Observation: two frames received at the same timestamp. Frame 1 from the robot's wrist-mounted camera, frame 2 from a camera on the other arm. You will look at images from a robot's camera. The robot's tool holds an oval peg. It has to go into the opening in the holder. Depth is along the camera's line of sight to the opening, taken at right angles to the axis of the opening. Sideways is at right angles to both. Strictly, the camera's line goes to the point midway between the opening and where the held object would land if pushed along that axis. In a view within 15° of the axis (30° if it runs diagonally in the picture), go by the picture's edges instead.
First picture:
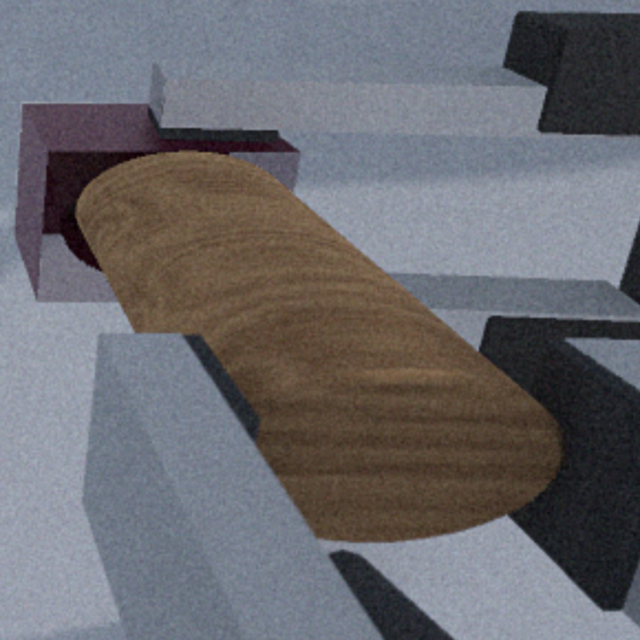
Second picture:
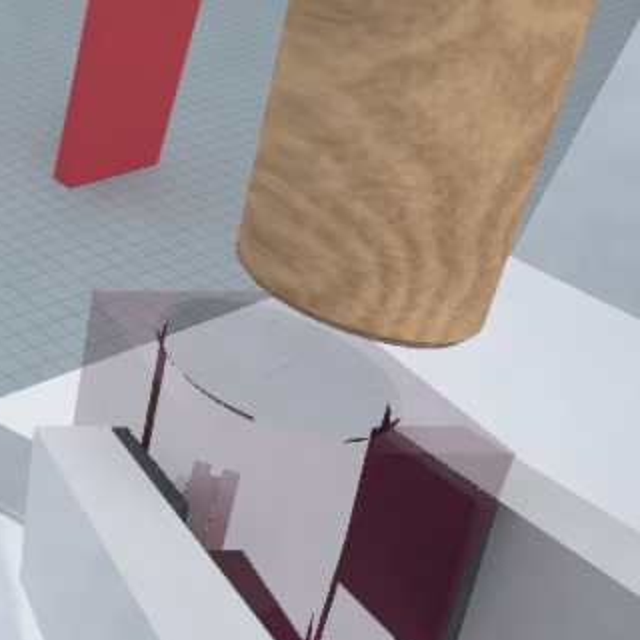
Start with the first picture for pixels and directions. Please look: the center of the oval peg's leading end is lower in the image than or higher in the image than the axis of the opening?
higher
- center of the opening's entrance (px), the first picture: x=165, y=229
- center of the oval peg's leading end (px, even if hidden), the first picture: x=181, y=208
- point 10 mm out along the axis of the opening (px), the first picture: x=176, y=245
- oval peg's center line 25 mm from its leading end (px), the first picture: x=215, y=250
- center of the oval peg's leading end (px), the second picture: x=345, y=287
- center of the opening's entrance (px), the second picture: x=269, y=358
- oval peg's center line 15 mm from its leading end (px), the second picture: x=380, y=159
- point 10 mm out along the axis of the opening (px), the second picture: x=288, y=281
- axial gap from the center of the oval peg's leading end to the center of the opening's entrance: 9.3 mm
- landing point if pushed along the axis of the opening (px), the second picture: x=326, y=358
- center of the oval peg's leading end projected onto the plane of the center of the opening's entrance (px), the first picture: x=170, y=195
